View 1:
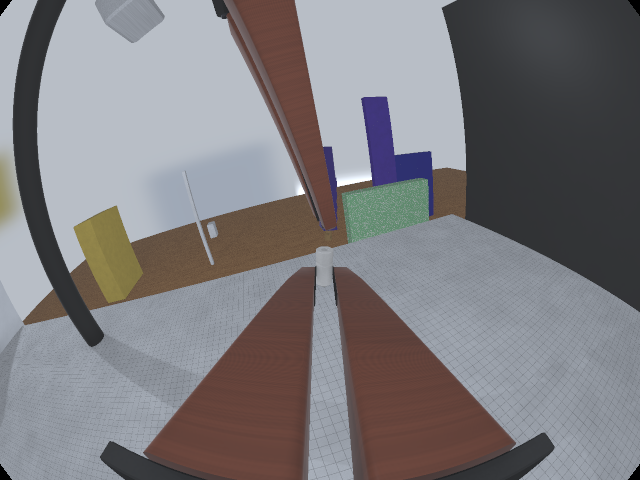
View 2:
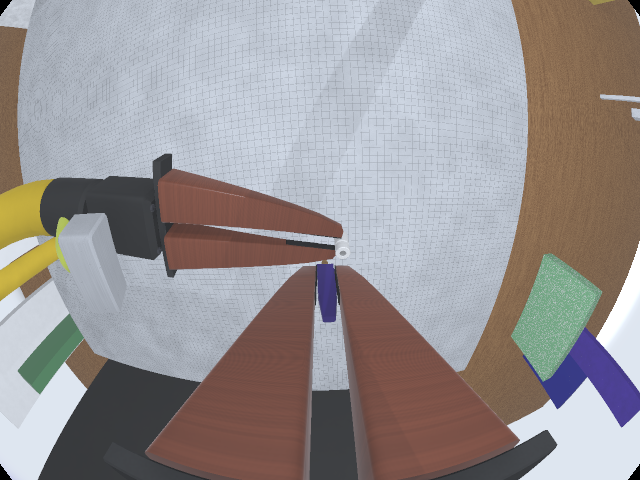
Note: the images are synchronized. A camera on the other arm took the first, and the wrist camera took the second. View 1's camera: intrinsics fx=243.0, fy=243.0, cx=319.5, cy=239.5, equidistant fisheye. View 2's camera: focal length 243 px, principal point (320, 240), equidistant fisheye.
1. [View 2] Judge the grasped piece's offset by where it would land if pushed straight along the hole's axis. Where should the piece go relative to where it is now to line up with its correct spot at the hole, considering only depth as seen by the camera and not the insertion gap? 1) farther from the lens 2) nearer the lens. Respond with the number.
1

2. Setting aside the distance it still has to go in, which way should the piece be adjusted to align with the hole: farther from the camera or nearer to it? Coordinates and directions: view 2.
Farther

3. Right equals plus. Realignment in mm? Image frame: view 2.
12.6 mm

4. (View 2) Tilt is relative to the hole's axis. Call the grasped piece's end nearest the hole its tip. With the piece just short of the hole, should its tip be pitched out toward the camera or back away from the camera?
Out toward the camera

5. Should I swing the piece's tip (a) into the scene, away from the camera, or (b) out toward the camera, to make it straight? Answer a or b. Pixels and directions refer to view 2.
b

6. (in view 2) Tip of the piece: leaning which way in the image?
Left

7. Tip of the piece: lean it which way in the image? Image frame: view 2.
Right

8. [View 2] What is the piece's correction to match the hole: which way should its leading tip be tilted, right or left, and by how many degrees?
Right, 2 degrees
